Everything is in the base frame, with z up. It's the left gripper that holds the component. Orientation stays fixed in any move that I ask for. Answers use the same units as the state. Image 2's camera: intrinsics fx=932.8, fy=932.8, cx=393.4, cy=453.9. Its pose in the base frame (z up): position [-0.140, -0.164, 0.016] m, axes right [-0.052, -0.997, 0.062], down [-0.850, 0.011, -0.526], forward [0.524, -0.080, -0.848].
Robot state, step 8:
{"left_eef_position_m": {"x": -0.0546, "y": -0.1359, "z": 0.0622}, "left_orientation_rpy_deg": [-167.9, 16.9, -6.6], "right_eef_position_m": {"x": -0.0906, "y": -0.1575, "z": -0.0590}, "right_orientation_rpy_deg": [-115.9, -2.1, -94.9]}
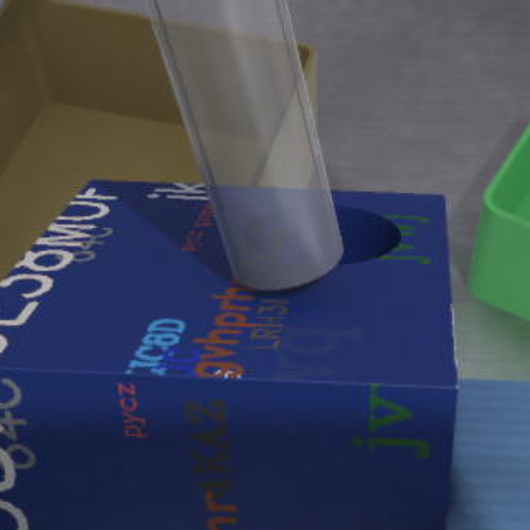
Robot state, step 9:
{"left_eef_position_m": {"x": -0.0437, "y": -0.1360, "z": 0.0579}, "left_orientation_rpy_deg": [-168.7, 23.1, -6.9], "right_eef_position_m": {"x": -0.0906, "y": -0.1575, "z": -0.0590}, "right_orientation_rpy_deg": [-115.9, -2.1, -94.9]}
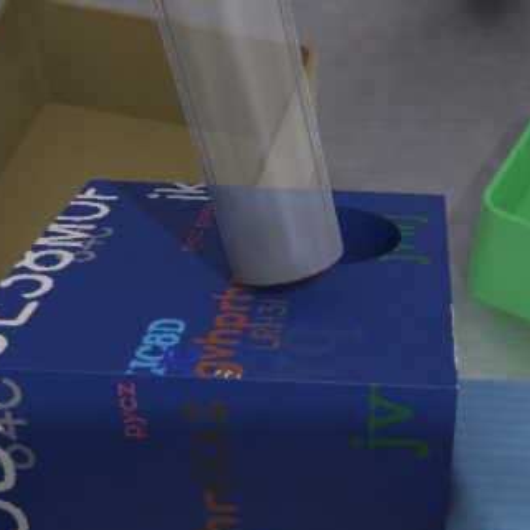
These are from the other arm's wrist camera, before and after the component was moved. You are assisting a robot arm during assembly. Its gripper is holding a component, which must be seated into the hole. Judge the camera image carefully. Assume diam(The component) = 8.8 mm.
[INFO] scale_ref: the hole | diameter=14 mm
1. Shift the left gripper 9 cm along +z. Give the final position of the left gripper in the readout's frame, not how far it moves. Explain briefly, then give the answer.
Now at {"x": -0.0437, "y": -0.1360, "z": 0.0579}
Move by {"x": 0.0000, "y": 0.0000, "z": 0.0900}
x: -0.0437 + 0.0000 = -0.0437
y: -0.1360 + 0.0000 = -0.1360
z: 0.0579 + 0.0900 = 0.1479
Answer: {"x": -0.0437, "y": -0.1360, "z": 0.1479}

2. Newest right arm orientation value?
[-115.9, -2.1, -94.9]
